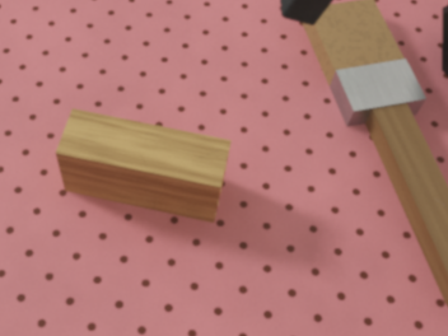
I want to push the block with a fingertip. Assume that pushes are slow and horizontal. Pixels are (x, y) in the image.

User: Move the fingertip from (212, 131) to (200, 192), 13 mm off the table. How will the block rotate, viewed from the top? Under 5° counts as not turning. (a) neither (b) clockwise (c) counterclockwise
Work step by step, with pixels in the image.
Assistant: In the image, it goes mostly down.
The center of mass is at (144, 166).
The push's line passes right of the center of mass.
Pushing down, right of the center of mass, turns it clockwise.
Answer: b
